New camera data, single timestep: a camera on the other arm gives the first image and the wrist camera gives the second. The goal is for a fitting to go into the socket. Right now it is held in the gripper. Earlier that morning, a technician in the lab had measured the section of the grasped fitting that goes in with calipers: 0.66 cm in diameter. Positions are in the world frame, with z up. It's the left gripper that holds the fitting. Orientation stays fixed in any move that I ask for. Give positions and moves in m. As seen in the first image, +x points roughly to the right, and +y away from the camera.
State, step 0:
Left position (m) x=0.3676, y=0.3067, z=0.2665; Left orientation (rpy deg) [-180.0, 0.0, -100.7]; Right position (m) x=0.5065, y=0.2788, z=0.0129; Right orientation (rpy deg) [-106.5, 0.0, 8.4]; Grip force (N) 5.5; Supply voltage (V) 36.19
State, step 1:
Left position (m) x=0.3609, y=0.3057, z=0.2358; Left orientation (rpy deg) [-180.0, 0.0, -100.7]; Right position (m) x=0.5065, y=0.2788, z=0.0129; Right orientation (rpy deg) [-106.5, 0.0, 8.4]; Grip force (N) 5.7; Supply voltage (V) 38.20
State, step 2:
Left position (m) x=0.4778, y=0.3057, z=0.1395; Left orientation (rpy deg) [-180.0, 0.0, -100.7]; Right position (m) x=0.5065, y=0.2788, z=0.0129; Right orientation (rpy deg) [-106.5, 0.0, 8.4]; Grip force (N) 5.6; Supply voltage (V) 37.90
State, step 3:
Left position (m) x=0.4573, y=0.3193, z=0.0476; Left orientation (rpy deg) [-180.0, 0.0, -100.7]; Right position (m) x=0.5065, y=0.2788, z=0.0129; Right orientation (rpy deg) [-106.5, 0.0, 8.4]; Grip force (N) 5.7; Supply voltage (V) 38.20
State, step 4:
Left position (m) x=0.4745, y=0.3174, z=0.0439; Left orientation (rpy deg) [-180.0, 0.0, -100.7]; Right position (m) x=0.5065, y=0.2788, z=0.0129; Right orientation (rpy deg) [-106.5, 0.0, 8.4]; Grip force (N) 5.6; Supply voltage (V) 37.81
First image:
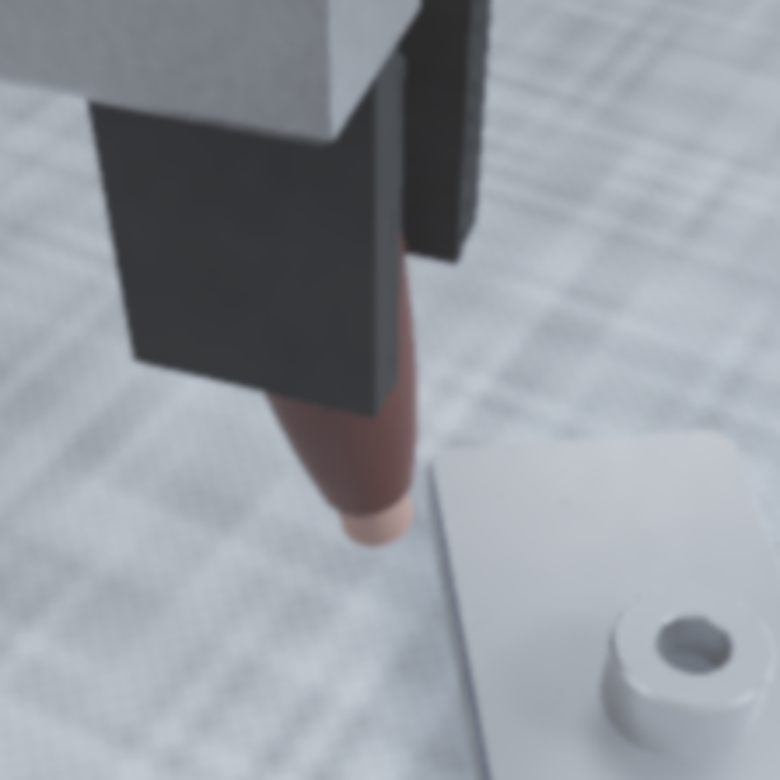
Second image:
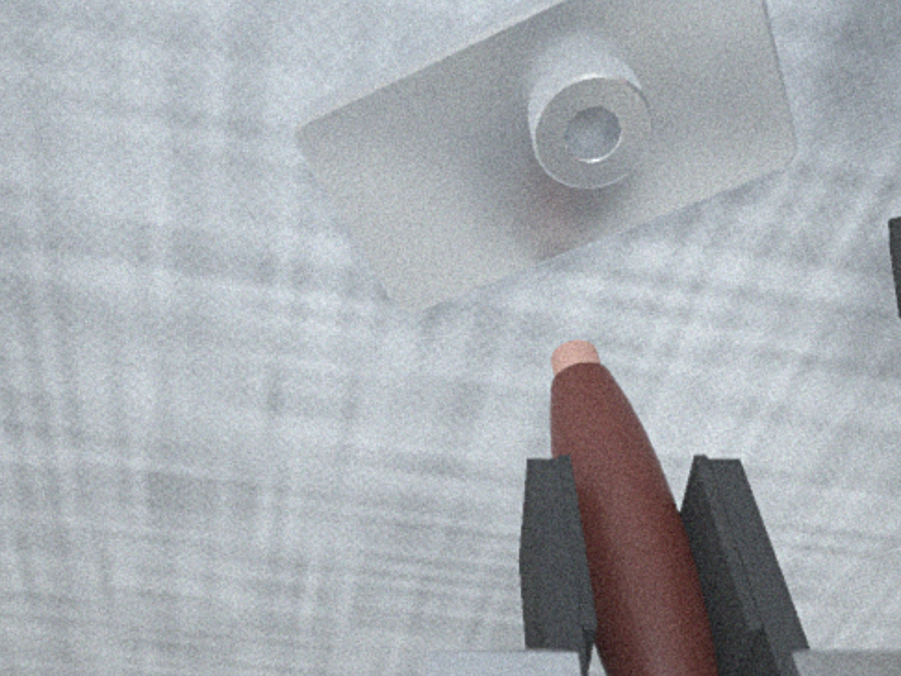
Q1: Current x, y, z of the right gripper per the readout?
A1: x=0.5065, y=0.2788, z=0.0129

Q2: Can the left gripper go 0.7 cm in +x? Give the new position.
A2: x=0.4815, y=0.3174, z=0.0439

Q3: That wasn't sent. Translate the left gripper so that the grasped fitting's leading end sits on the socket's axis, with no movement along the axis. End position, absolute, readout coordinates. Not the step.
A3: x=0.5042, y=0.3116, z=0.0439
